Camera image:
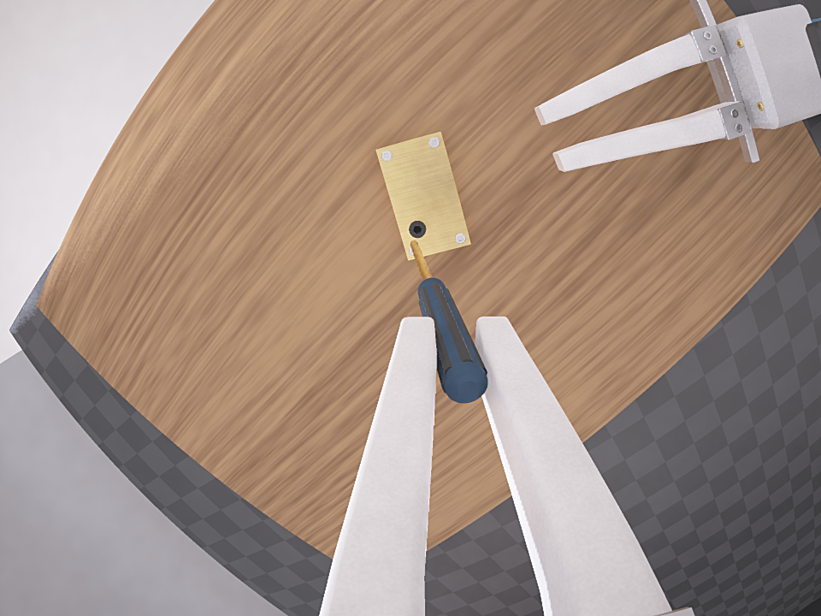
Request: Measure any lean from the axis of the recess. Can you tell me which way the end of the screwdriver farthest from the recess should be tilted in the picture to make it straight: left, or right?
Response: Left
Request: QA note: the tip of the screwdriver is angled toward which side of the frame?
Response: Left
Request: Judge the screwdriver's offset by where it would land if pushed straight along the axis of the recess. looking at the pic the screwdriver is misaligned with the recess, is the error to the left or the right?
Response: to the left
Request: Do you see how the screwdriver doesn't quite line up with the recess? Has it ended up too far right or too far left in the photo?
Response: It's ended up too far left.
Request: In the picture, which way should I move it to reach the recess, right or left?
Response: right
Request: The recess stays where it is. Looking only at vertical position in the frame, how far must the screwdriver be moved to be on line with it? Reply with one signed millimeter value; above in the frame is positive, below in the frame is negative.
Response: +4 mm
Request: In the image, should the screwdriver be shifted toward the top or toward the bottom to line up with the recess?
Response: Toward the top
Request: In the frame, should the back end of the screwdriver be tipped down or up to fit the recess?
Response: up
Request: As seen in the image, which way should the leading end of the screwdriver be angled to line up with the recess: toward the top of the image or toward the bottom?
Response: bottom
